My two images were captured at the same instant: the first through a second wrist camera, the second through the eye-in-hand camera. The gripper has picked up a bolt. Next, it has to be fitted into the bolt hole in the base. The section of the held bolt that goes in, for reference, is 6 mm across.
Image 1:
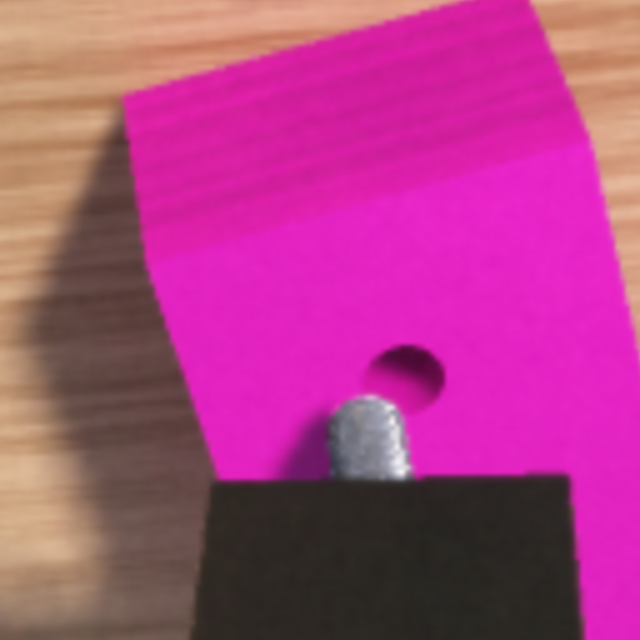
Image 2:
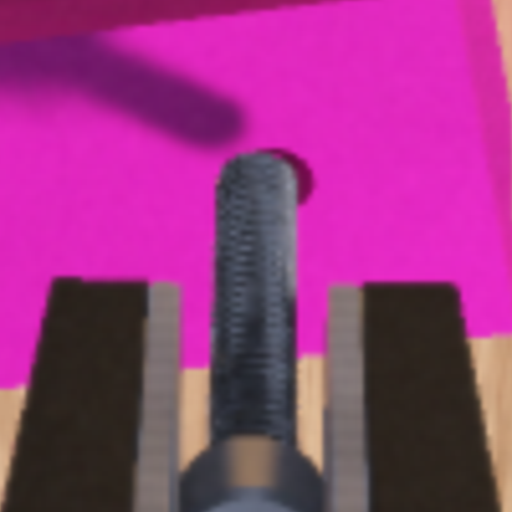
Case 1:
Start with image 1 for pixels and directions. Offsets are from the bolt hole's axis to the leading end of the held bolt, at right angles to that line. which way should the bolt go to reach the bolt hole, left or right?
right
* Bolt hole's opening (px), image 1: [403, 381]
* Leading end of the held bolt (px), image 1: [364, 427]
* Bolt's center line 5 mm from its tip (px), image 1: [370, 463]
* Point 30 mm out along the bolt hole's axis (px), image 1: [470, 624]
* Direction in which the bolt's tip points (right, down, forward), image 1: [-0.11, -0.49, 0.86]
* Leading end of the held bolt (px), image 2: [256, 181]
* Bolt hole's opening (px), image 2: [271, 181]
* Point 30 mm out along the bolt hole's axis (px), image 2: [248, 472]
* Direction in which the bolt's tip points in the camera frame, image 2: [-0.01, -0.58, 0.81]
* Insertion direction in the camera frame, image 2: [0.04, -0.63, 0.78]
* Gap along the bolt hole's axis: 4 mm
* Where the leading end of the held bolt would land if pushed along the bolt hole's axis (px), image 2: [259, 143]
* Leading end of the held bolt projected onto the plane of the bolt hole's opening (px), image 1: [357, 396]
